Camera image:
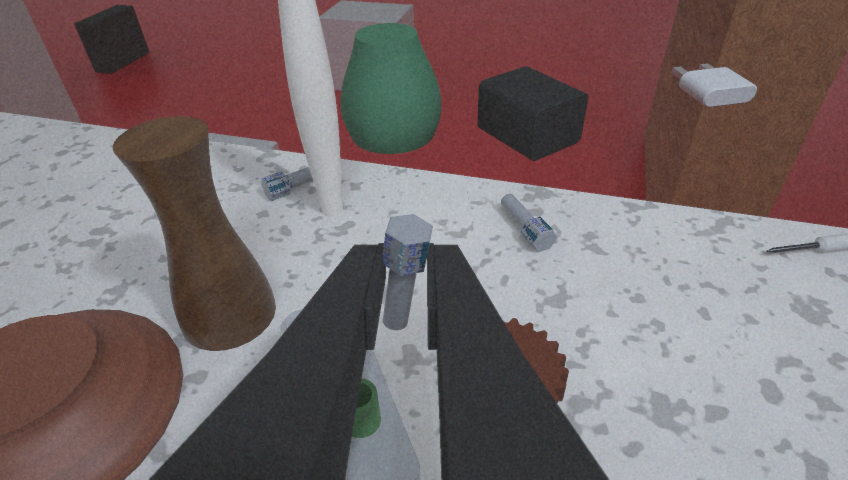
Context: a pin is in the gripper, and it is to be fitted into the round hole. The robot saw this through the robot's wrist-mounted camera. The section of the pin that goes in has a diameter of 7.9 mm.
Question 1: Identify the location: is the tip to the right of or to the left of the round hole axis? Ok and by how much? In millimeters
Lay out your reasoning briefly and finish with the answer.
Tip at (395, 320), round hole at (357, 394)
Gap along the axis ≈ 25.1 mm
Pushed straight in, it lands at (400, 370)
Its miss has a component of 45.9 px to the right
Scale that way ≈ 3.03 px/mm
Offset = 45.9 / 3.03 = 15.1 mm
Final answer: 15.1 mm right

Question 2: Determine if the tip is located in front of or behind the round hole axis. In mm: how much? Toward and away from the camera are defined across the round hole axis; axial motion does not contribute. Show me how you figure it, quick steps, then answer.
Tip at (395, 320), round hole at (357, 394)
Gap along the axis ≈ 25.1 mm
Pushed straight in, it lands at (400, 370)
Its miss has a component of 17.3 px away from the viewer
Scale that way ≈ 2.51 px/mm
Offset = 17.3 / 2.51 = 6.9 mm
Final answer: 6.9 mm behind
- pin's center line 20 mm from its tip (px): (402, 273)
